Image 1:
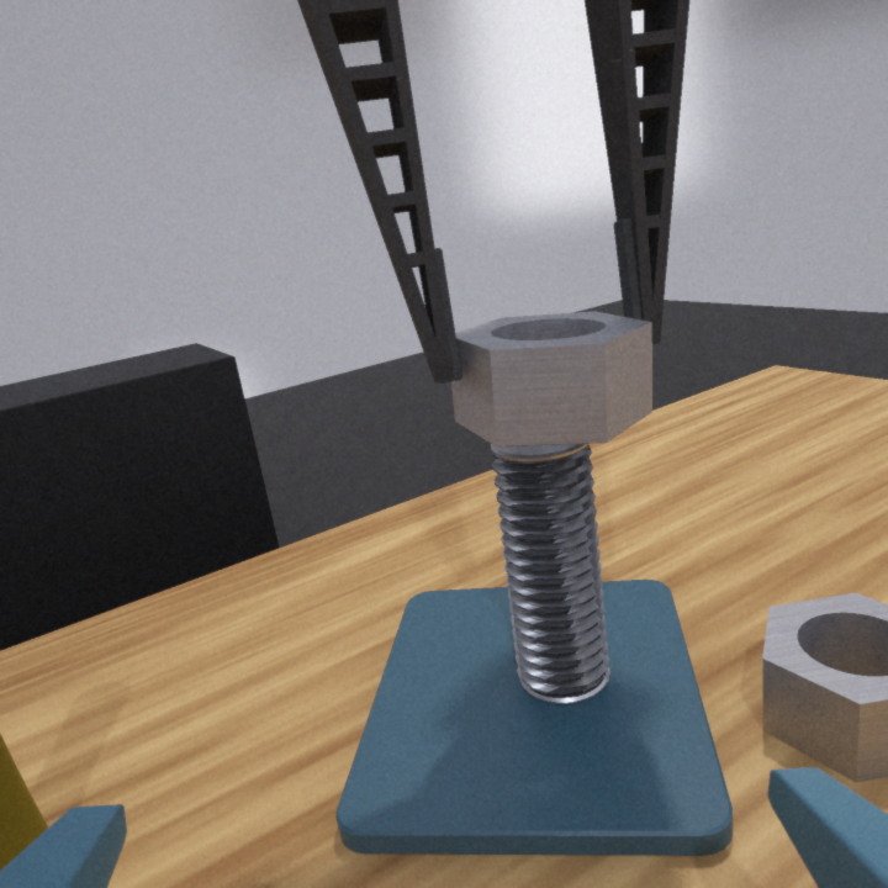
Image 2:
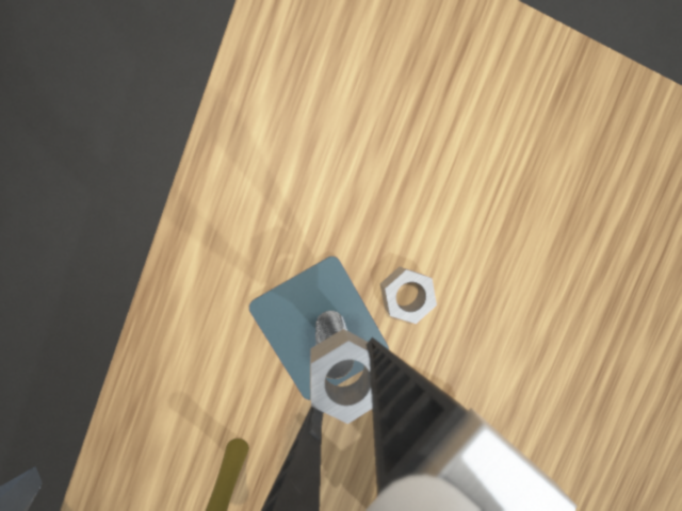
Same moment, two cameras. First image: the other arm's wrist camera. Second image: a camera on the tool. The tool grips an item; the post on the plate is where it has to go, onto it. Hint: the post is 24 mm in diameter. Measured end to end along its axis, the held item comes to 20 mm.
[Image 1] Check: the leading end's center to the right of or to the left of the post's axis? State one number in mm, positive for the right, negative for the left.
3.3
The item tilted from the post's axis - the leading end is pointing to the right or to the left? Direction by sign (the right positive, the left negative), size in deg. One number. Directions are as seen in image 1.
-3
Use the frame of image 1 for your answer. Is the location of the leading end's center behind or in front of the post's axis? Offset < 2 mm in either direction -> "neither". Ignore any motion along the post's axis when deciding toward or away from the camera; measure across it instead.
in front
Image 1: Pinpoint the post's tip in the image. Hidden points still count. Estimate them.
(539, 438)
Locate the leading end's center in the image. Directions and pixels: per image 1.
(551, 418)
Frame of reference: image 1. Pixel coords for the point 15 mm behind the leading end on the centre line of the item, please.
(548, 353)
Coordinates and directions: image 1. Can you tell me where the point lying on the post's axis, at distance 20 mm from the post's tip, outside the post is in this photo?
(530, 354)
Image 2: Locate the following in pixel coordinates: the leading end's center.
(343, 365)
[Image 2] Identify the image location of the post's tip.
(335, 361)
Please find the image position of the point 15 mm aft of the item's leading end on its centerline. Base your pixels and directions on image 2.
(346, 377)
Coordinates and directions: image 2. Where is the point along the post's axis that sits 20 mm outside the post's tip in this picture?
(338, 378)
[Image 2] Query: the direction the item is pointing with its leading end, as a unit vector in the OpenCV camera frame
[-0.14, -0.05, 0.99]
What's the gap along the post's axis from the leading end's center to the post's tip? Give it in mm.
5.4 mm
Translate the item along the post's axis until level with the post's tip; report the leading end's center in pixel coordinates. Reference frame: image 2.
(342, 361)
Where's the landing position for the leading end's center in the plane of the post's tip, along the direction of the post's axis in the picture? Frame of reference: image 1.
(553, 440)
